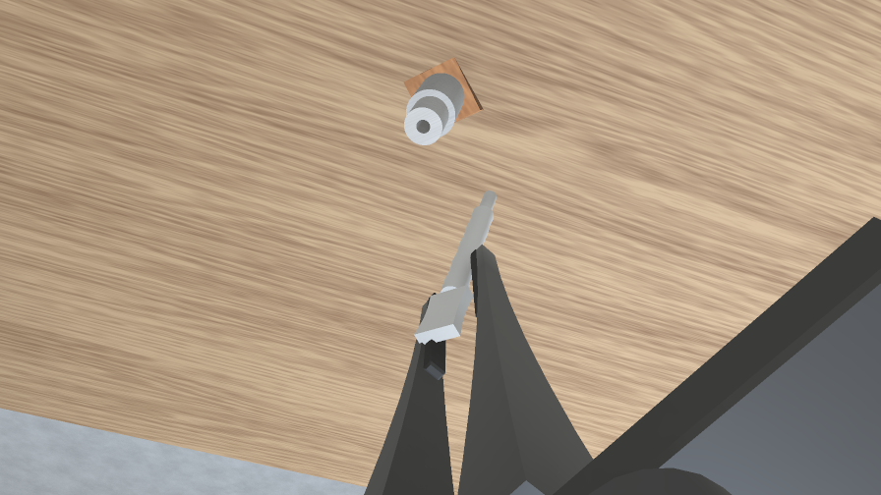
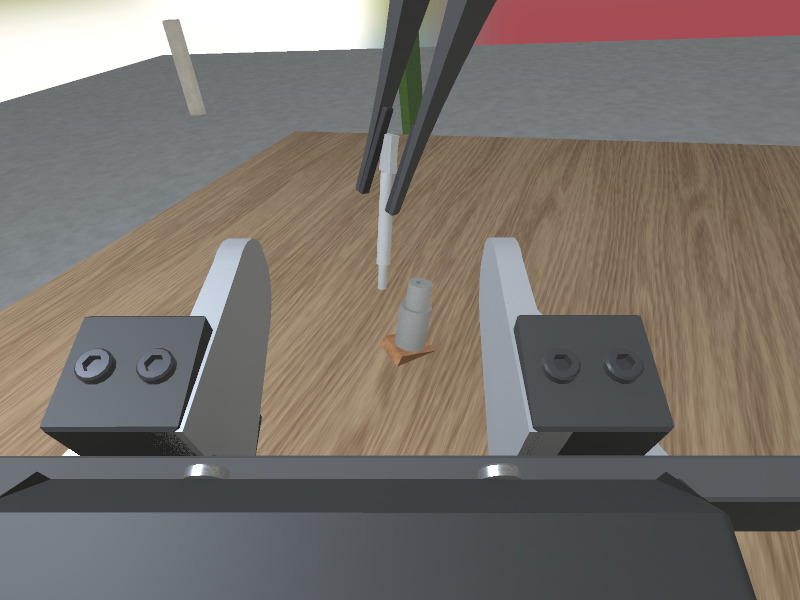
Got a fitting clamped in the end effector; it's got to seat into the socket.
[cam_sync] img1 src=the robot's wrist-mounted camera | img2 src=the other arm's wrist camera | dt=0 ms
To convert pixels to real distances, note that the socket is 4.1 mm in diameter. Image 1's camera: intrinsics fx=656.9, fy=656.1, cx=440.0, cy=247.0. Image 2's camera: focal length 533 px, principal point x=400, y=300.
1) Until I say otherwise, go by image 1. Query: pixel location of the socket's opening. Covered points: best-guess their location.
x=423, y=126

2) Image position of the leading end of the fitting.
x=490, y=196

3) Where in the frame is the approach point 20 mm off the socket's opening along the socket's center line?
x=409, y=149

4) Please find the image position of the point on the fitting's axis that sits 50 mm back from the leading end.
x=451, y=297

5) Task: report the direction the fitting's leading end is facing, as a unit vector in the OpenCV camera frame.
[0.24, -0.53, 0.82]

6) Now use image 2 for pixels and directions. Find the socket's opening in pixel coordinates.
x=420, y=282

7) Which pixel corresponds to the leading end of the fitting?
x=382, y=288

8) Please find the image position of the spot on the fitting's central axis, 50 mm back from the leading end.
x=388, y=170

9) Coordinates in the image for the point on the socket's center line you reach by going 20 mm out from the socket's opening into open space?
x=427, y=243

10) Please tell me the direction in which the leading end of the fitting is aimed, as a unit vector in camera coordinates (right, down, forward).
[-0.06, 0.92, 0.38]

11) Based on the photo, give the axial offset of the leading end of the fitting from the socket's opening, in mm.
4.5 mm

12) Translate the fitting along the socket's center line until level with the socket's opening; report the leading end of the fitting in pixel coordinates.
x=380, y=297

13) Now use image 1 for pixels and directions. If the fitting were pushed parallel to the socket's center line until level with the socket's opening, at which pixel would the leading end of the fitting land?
x=491, y=190

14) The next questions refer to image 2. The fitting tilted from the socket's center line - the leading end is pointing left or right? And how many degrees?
right, 5.0°

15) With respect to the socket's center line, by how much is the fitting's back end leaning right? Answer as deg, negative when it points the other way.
-5.0

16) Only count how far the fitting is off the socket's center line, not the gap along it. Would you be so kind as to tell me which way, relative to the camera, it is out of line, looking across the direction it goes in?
Toward the camera

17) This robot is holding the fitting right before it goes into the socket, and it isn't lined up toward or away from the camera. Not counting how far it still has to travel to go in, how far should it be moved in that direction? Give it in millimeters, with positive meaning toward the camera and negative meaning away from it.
-21.7 mm

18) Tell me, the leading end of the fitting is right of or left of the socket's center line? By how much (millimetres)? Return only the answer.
left, 16.7 mm

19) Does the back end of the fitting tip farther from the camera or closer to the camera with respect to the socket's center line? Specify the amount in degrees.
farther, 4.3°

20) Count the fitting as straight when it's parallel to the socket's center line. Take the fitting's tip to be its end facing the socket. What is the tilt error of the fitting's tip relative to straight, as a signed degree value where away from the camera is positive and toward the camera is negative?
-4.3°

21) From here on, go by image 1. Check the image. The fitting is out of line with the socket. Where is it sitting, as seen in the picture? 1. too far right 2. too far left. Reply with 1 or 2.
1
